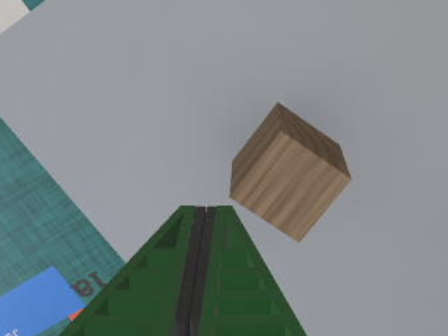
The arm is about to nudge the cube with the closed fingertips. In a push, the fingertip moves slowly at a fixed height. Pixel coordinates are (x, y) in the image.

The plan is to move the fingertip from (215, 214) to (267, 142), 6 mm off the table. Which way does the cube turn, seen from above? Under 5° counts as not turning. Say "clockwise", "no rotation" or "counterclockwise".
clockwise
